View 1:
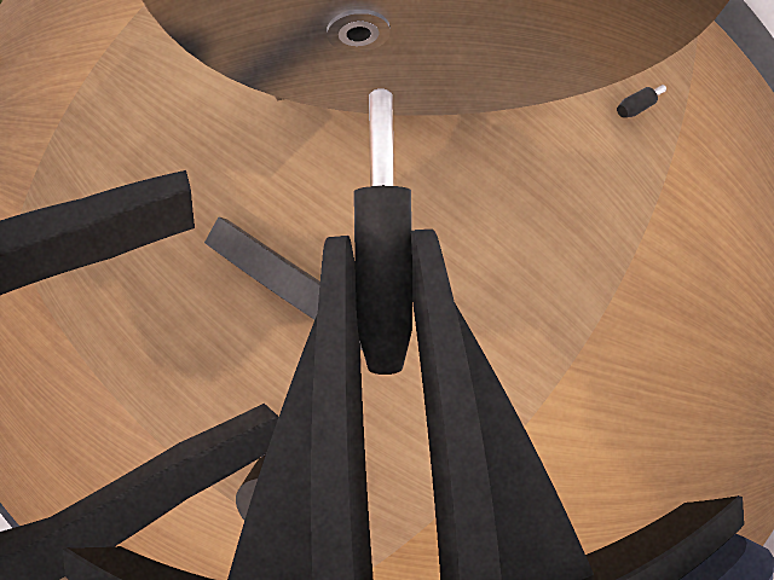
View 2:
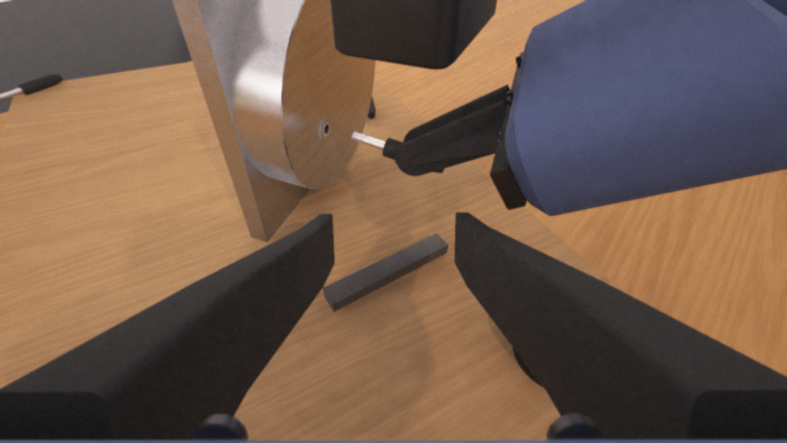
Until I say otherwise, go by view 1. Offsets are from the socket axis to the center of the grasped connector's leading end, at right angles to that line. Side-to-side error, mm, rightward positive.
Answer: 2.9 mm
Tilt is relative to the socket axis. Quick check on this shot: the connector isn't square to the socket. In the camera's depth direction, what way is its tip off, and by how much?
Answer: Toward the camera, 4°
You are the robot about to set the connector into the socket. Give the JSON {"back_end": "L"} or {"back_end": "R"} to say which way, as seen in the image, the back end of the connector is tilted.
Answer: {"back_end": "L"}
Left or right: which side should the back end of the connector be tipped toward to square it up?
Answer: Right
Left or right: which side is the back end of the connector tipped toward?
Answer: Left
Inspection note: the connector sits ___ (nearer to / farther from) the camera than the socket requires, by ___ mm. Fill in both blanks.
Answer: Farther from, 2.0 mm
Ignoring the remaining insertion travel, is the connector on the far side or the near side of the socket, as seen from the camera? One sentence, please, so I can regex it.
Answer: It is on the far side.
